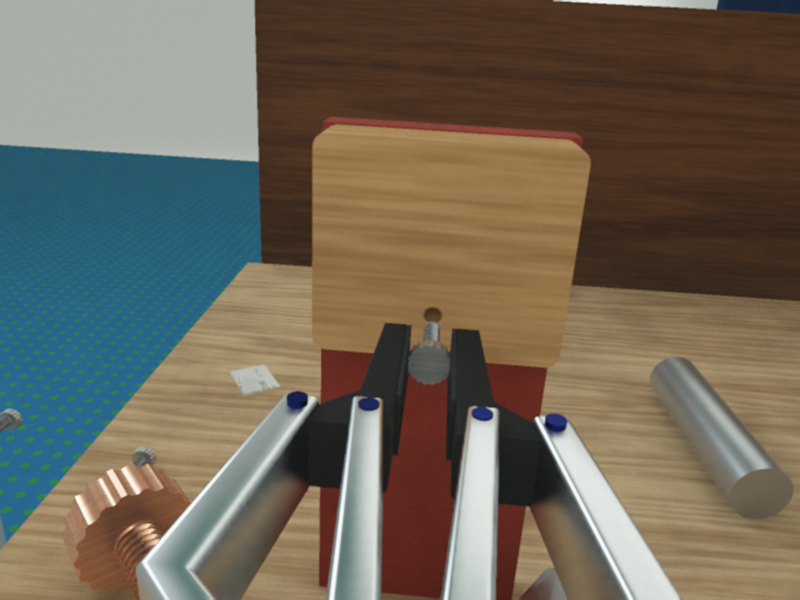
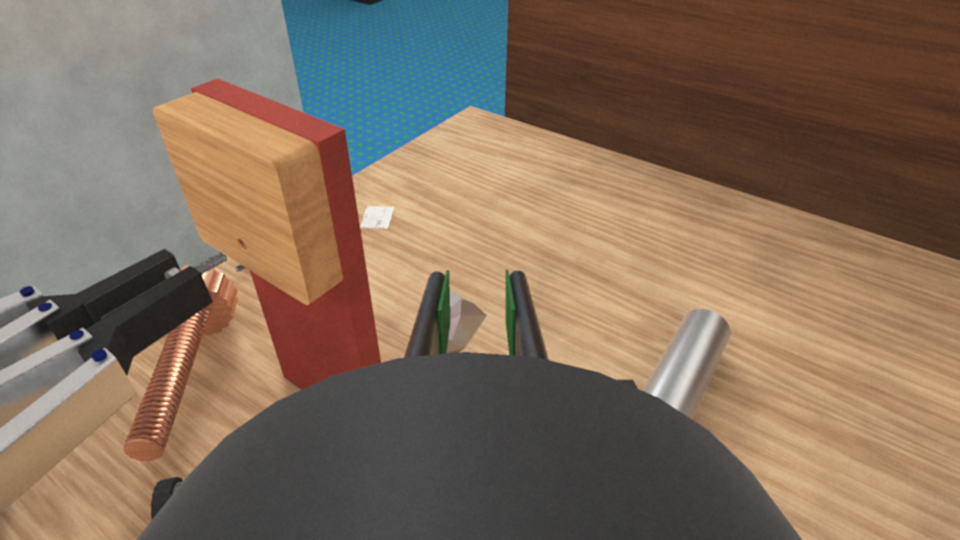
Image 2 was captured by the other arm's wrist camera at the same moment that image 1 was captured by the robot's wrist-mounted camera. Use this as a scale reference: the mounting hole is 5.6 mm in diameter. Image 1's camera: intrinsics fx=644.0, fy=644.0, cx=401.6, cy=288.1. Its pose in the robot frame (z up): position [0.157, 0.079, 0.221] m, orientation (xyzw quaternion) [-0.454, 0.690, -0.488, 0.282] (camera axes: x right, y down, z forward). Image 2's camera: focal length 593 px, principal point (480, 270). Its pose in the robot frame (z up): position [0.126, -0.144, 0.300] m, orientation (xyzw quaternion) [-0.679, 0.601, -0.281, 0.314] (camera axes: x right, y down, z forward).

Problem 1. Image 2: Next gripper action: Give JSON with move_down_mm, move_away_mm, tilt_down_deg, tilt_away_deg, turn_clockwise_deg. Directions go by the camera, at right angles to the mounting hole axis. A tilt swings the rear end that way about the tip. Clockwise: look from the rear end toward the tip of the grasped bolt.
{"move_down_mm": 0.1, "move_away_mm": 0.2, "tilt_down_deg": 0, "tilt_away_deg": 0, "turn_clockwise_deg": 0}
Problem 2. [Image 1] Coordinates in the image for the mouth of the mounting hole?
(432, 316)
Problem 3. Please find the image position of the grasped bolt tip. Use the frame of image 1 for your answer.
(432, 328)
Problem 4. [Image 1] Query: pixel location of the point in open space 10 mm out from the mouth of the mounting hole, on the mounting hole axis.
(431, 329)
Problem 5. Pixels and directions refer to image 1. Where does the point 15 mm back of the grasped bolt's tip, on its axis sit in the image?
(430, 350)
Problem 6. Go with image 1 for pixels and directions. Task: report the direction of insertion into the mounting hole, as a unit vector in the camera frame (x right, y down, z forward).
[0.08, -0.36, 0.93]
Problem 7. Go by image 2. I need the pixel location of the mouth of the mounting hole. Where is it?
(242, 245)
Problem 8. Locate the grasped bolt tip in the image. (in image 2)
(223, 255)
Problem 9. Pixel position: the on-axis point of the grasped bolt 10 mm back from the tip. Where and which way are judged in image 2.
(203, 267)
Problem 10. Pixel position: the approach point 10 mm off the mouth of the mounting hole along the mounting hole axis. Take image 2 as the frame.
(222, 256)
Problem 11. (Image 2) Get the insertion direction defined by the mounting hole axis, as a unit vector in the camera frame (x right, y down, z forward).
[0.60, -0.51, 0.62]
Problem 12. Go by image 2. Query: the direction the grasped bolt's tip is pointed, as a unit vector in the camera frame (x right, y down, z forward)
[0.60, -0.52, 0.61]
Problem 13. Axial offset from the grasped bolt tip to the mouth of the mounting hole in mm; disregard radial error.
9 mm
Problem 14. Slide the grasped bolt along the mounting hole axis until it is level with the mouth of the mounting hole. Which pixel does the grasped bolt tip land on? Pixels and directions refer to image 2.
(242, 245)
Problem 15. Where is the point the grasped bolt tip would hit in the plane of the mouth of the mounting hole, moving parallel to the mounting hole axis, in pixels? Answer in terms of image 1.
(433, 316)
